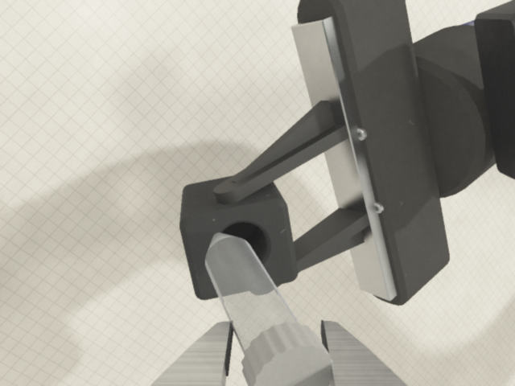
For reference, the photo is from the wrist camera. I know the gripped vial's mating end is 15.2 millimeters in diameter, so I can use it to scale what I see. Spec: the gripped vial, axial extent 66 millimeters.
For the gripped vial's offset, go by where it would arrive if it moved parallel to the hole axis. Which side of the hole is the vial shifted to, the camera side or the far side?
The camera side, 7.1 mm.

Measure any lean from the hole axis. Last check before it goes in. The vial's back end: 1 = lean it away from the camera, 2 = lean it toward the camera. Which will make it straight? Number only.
2

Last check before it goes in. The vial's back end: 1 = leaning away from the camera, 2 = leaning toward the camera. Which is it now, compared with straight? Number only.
1

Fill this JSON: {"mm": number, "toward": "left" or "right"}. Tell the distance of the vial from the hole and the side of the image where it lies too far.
{"mm": 7.5, "toward": "left"}

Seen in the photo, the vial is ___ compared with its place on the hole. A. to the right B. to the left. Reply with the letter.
B

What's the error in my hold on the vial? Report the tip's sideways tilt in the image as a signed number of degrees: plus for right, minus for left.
-10.2°

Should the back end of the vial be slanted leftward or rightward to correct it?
It should be slanted leftward.
